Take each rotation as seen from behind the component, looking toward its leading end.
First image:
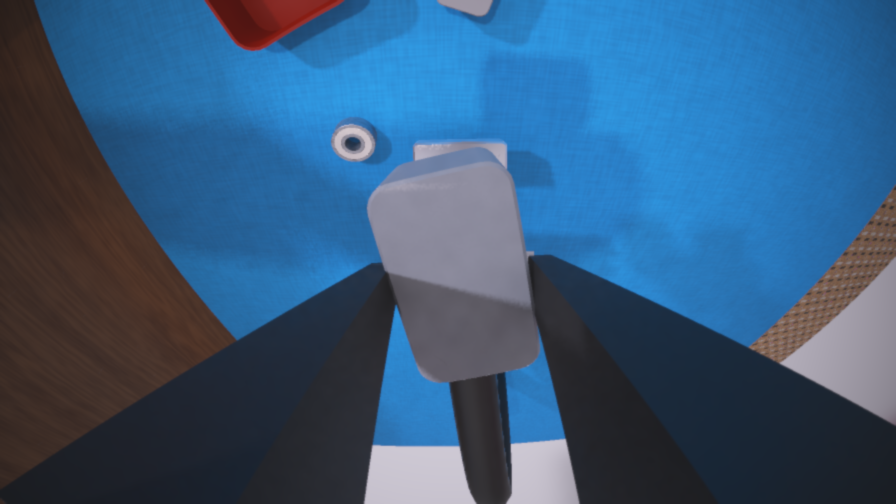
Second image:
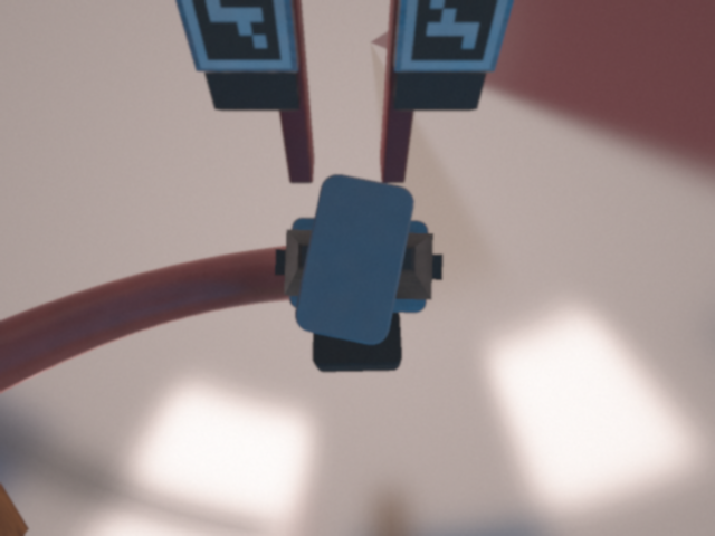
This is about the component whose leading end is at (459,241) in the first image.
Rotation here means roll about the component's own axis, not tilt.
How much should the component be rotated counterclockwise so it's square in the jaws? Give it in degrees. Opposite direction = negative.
-10

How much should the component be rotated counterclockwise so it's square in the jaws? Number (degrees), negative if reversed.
-10
